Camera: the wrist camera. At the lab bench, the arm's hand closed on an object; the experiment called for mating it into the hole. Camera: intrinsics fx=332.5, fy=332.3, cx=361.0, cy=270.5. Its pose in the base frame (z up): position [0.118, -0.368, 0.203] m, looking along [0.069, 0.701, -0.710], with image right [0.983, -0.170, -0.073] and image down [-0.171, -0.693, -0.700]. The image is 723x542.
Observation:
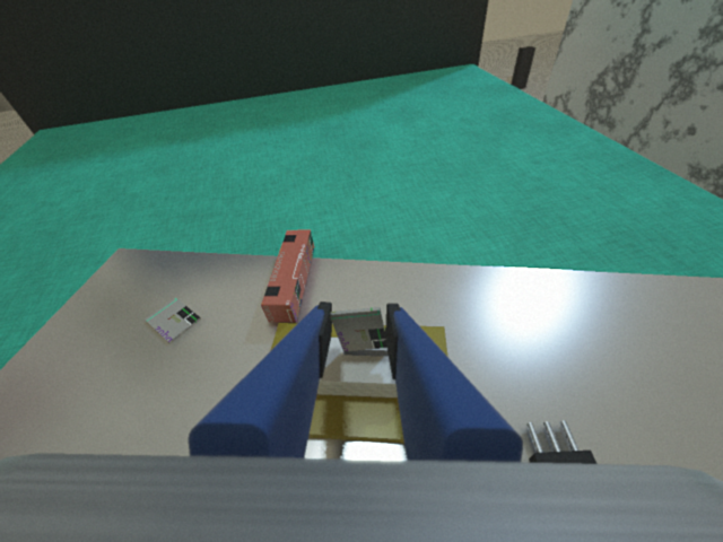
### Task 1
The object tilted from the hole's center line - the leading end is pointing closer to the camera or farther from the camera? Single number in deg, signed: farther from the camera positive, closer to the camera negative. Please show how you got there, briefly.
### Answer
If it were straight, the object would be seen about 32° from end-on
It's seen about 34° from end-on
Its tail end leans 34 - 32 = 2° farther from the camera, so its leading end points closer to the camera
So: -2
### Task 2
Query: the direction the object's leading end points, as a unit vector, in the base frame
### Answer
[0.09, -0.03, -1.00]
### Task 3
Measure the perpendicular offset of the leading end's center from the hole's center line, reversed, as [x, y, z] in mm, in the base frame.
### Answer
[0.5, -1.5, 0.0]
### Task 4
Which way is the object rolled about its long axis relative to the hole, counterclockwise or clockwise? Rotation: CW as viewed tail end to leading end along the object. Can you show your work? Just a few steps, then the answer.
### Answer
Across its leading end, its midline runs from (343, 350) to (388, 346)
Matched to the hole, that would run from (343, 348) to (388, 347)
So it's rolled about 4° counterclockwise
So: Counterclockwise
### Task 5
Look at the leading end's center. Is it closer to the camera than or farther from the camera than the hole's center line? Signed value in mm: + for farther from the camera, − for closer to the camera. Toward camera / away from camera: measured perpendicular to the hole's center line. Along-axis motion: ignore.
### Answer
1.5
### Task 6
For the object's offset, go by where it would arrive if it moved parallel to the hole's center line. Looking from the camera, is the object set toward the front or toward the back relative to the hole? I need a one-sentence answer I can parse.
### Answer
It is set toward the back.
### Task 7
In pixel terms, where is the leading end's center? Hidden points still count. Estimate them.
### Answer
(365, 348)
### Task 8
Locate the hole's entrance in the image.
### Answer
(367, 352)
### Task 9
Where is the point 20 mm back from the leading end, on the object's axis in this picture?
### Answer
(358, 326)
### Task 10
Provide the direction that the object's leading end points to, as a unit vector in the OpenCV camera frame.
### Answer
[0.17, 0.70, 0.69]
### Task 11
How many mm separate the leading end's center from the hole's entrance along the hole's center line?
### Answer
2.3 mm
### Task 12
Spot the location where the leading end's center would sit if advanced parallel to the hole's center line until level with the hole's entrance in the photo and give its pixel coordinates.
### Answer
(365, 350)
